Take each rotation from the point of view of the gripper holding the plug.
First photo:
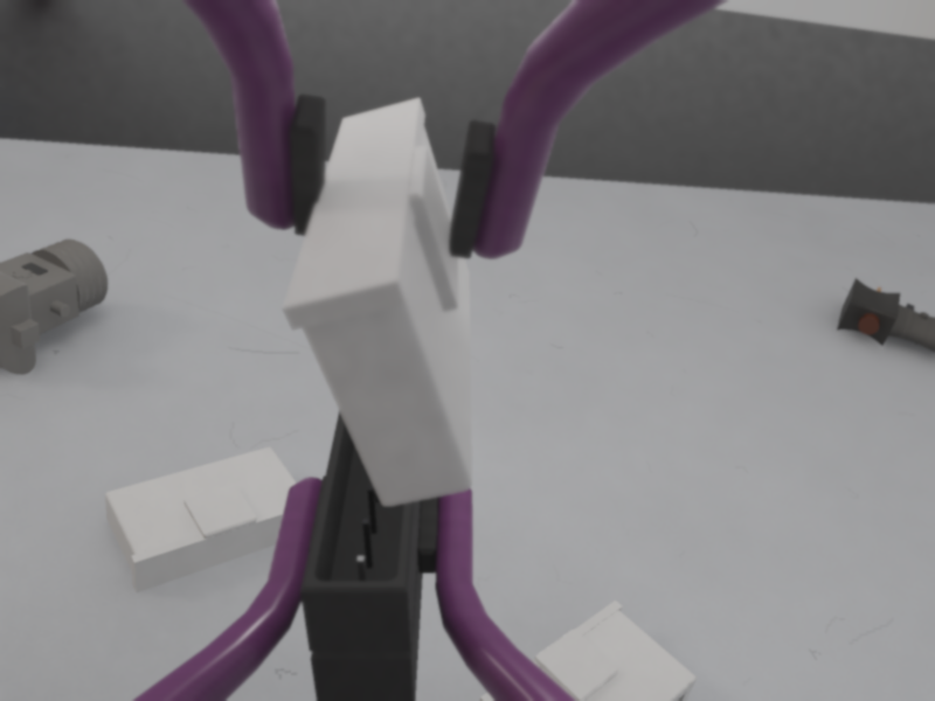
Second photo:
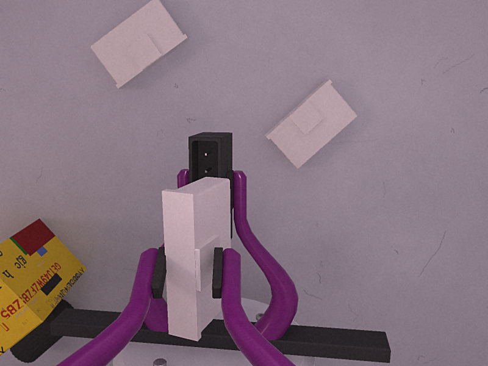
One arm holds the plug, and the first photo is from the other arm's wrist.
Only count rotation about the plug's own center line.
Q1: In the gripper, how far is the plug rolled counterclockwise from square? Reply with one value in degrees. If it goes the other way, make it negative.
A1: 1
